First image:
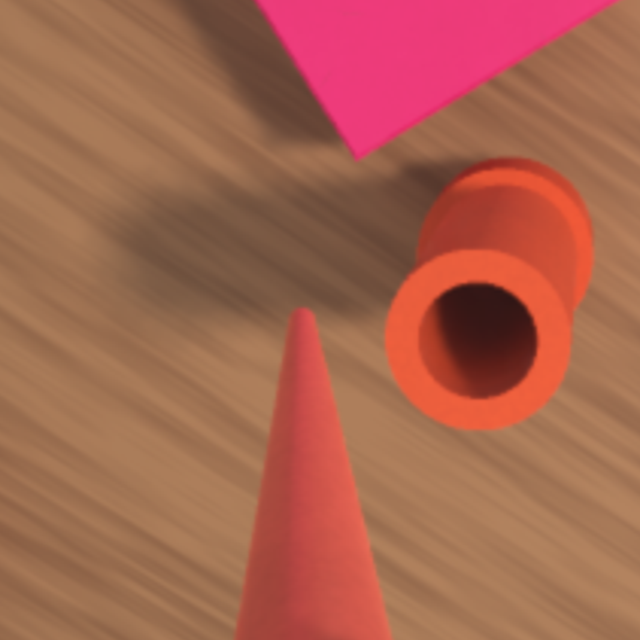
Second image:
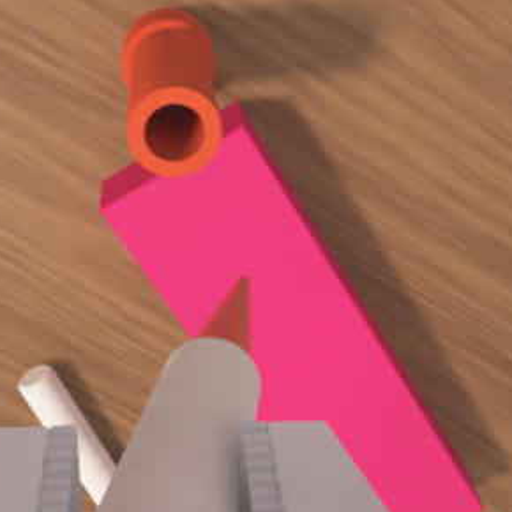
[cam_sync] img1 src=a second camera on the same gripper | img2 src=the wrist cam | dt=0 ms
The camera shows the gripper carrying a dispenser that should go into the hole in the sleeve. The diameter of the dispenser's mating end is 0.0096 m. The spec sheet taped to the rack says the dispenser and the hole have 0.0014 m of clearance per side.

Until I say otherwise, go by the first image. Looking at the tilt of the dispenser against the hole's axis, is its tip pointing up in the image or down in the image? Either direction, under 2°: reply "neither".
Up
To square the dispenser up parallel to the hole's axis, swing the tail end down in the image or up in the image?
Up
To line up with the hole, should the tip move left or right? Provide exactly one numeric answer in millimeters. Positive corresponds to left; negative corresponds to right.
-10.1
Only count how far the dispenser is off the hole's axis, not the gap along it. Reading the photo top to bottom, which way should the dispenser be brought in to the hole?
Toward the bottom
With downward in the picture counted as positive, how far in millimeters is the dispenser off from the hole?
-11.4 mm
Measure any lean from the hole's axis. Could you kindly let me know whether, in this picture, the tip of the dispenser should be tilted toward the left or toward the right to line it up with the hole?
The tip should be tilted toward the right.
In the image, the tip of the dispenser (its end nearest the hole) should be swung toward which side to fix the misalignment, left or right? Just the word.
right
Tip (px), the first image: [301, 319]
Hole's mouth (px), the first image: [478, 340]
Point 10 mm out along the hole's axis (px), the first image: [470, 364]
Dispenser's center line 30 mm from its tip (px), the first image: [309, 539]
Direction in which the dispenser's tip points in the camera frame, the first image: [-0.18, -0.45, 0.88]
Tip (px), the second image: [243, 281]
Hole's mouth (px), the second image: [174, 133]
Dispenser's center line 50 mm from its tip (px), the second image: [209, 390]
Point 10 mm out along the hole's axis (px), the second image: [175, 150]
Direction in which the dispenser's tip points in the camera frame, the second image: [0.18, -0.22, 0.96]
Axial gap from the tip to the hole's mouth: 41.6 mm
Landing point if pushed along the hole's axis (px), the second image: [224, 184]
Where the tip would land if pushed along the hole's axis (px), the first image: [375, 230]
